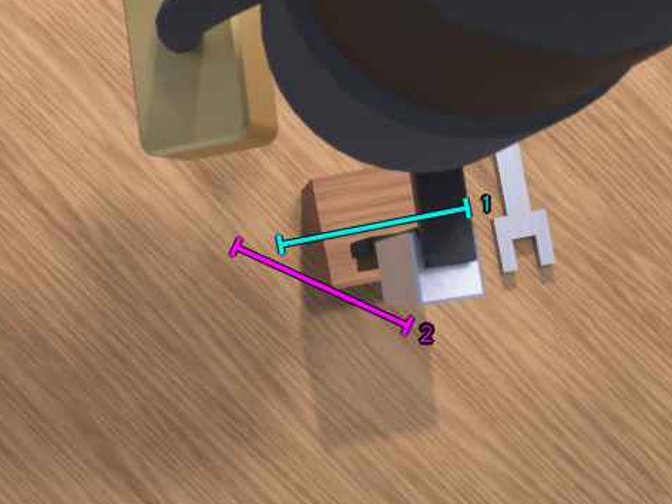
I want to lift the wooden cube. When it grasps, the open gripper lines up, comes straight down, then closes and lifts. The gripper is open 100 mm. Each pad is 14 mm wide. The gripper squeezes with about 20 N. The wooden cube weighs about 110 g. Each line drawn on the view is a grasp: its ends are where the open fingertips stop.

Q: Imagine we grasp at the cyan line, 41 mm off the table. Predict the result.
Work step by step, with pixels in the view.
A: Open fingertips: (280, 244) and (467, 208)
Way in: clear.
The fingers overlap it by 16 mm from their tips.
Width at the pads: 56 mm
Once gripped, the pads press on it head-on.
Weight: about 110 g
Center of mass: (368, 227), 1 mm horizontally from the middle of where it's gripped
The pads can hold that.
Answer: It's held firmly, and lifts cleanly.
